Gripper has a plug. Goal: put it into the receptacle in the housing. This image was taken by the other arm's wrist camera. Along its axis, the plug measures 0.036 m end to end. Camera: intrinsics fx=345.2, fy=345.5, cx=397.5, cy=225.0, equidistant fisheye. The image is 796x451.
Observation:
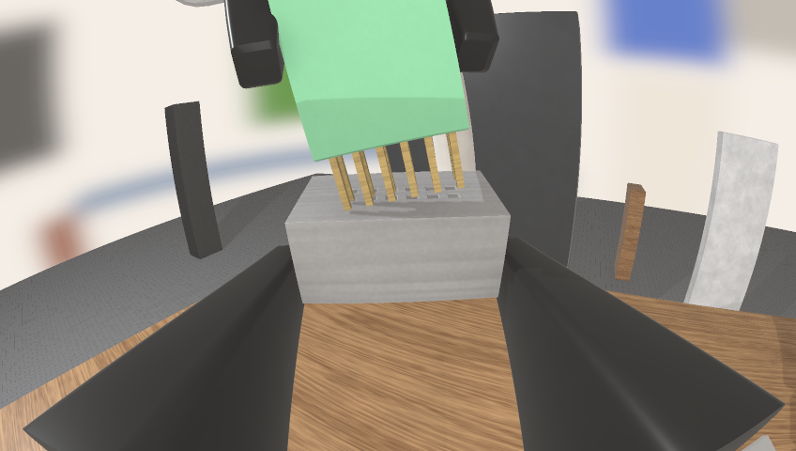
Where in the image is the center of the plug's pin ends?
(403, 193)
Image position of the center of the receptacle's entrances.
(401, 192)
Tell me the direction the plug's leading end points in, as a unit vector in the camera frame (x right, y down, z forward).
[0.21, 0.86, 0.46]
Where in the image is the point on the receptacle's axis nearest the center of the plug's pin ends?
(401, 180)
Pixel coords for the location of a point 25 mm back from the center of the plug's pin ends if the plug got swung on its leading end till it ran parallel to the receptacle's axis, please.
(399, 26)
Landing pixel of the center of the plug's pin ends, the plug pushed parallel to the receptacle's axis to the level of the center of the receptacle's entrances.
(403, 206)
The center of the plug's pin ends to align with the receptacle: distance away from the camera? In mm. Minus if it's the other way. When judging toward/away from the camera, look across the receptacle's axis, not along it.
5.4
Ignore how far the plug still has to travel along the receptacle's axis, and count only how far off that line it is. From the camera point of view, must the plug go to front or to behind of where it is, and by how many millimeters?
To behind, 5.4 mm
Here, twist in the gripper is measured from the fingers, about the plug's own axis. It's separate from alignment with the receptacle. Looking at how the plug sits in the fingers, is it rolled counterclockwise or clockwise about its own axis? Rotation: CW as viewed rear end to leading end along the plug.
Clockwise
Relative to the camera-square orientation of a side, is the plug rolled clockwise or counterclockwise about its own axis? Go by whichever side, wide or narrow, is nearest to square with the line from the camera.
Clockwise
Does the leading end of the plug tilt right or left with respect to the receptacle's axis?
Right
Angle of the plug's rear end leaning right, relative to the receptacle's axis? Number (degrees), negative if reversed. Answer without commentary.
-11
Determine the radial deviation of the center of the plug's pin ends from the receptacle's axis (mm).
5.4 mm
